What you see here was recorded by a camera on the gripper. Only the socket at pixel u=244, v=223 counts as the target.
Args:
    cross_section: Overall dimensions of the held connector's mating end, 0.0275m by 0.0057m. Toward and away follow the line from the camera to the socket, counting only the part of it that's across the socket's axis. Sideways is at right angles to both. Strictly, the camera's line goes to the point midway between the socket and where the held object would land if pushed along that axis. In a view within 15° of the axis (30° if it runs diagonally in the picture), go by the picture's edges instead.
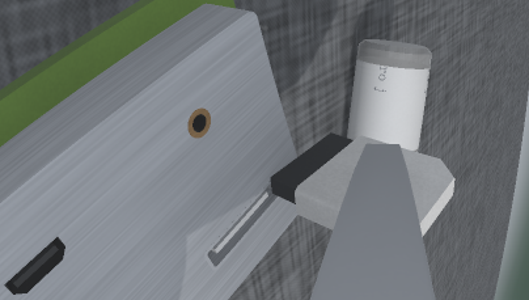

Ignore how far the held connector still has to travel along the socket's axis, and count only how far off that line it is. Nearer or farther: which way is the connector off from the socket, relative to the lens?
Farther
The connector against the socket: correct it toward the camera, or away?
toward the camera
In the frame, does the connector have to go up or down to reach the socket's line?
It has to go down in the frame.
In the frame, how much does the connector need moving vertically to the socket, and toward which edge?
21.6 mm, toward the bottom edge
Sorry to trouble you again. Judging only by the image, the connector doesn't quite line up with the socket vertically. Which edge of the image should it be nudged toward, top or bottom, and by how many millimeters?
Bottom, 21.6 mm
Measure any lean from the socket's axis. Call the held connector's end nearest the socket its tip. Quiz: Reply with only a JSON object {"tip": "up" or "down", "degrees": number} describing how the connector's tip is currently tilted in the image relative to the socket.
{"tip": "up", "degrees": 2.3}
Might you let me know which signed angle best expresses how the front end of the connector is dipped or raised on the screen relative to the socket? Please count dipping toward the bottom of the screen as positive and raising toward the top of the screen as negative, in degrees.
-2.3°
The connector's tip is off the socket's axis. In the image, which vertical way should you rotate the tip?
Down
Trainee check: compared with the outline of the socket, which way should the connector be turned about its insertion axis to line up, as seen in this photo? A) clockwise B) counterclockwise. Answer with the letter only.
B
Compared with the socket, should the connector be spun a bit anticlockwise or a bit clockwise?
anticlockwise
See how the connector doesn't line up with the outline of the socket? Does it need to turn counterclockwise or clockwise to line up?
counterclockwise
